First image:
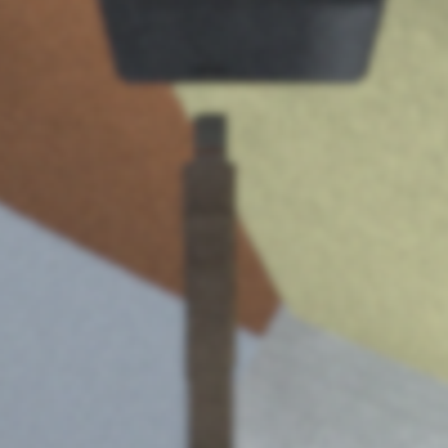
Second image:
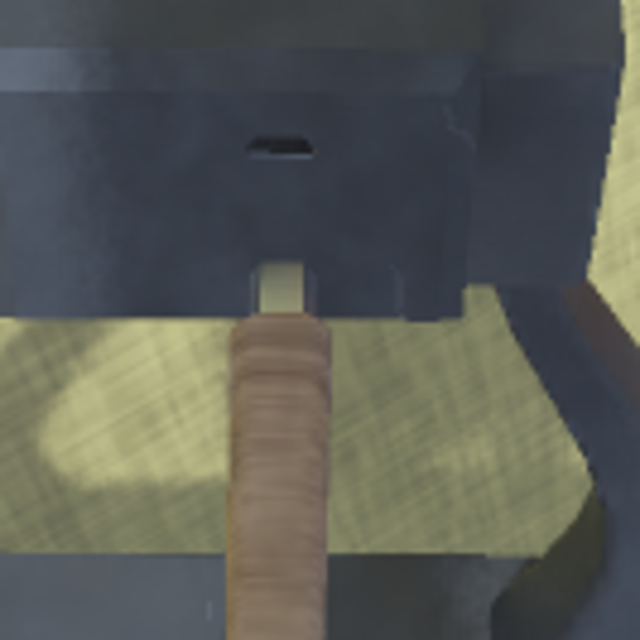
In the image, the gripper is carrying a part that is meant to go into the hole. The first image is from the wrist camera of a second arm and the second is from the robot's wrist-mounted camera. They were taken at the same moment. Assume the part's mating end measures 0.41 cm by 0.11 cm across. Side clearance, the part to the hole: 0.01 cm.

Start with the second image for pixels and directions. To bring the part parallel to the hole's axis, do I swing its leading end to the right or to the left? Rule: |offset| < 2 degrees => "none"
none
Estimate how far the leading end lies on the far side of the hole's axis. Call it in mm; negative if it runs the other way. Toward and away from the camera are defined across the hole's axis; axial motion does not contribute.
+4
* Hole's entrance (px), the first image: [213, 70]
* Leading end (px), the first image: [210, 114]
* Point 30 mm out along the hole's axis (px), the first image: [210, 316]
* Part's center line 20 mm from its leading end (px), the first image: [210, 285]
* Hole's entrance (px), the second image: [280, 146]
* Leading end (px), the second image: [282, 268]
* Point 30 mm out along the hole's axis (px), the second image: [278, 522]
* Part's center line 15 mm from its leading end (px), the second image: [278, 454]
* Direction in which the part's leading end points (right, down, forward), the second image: [0.01, -0.72, 0.69]
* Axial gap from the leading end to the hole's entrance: 7 mm
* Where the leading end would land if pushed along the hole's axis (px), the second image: [282, 186]
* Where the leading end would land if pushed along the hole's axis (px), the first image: [210, 57]
